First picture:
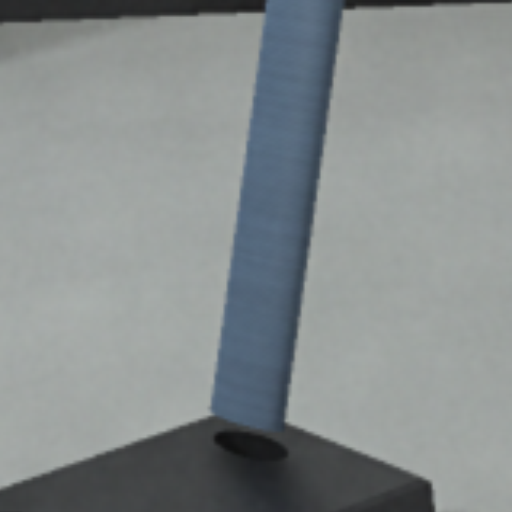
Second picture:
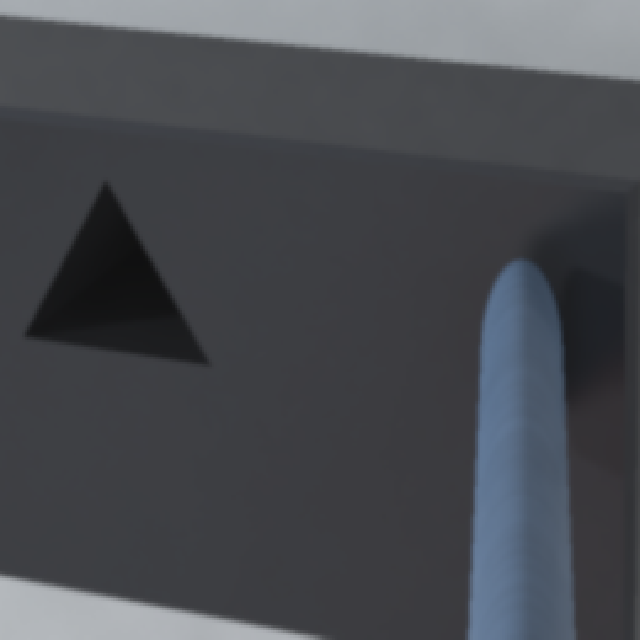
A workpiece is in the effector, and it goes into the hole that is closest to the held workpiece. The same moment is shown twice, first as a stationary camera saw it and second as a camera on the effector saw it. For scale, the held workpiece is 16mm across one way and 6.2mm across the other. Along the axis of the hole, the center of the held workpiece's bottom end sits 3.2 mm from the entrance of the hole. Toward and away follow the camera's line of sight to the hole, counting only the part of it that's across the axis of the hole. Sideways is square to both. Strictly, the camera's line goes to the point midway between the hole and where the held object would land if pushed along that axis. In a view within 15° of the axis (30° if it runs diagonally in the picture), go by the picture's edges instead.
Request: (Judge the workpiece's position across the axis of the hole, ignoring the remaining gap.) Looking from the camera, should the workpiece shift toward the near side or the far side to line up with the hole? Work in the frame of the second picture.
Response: Far side

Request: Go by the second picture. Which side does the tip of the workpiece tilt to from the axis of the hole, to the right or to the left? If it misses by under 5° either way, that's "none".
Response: Left

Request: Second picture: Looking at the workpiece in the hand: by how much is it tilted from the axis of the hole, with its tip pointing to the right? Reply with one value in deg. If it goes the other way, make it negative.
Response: -15

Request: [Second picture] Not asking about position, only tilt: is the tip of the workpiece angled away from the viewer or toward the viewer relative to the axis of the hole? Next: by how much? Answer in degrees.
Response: Away, 12°

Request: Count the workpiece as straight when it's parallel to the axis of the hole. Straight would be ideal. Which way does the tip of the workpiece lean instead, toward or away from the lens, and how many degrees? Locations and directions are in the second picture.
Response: Away from the lens, 12°
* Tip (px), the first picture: [246, 420]
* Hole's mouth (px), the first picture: [250, 445]
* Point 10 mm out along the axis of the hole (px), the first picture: [241, 378]
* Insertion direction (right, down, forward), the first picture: [0.07, 0.95, 0.31]
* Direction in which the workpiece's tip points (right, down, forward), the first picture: [-0.15, 0.99, 0.06]
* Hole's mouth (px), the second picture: [526, 355]
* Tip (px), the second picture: [521, 356]
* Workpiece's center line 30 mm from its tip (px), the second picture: [521, 553]
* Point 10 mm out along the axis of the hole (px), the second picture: [483, 411]
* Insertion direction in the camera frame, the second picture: [0.32, -0.24, 0.92]
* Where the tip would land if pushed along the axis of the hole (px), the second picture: [534, 339]
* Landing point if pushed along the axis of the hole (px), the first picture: [249, 441]

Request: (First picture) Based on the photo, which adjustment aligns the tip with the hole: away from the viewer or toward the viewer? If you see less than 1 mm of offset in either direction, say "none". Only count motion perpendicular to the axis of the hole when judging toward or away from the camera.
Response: Toward

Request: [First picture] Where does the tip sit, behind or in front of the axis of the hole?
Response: Behind
